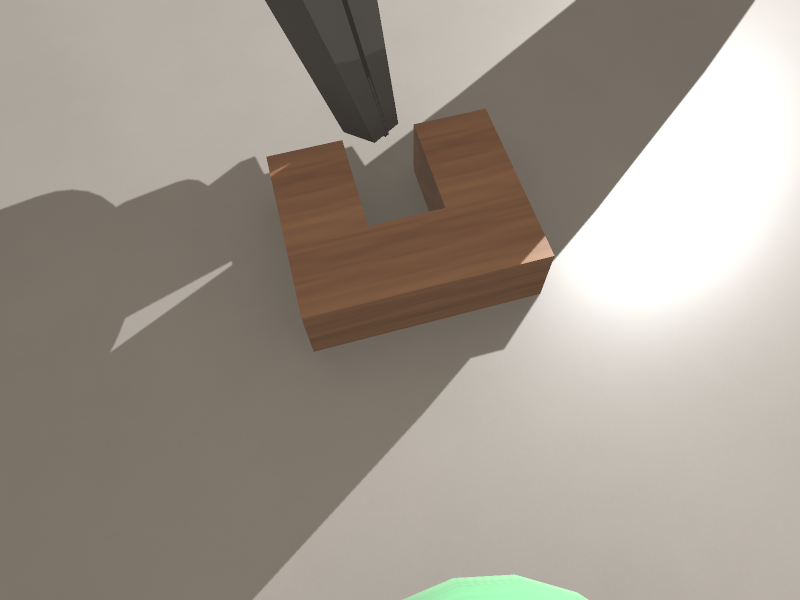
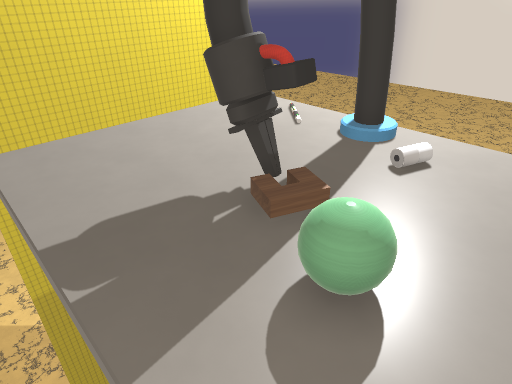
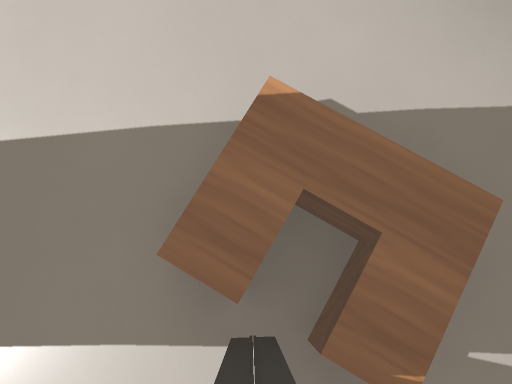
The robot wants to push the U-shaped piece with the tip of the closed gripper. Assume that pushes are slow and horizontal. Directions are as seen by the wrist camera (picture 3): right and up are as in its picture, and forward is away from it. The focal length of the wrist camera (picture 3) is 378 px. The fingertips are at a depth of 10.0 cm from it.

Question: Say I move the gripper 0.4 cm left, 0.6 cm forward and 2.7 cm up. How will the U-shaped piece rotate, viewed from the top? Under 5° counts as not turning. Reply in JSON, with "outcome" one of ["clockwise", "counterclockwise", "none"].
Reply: {"outcome": "clockwise"}

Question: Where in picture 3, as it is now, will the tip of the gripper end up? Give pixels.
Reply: (240, 259)
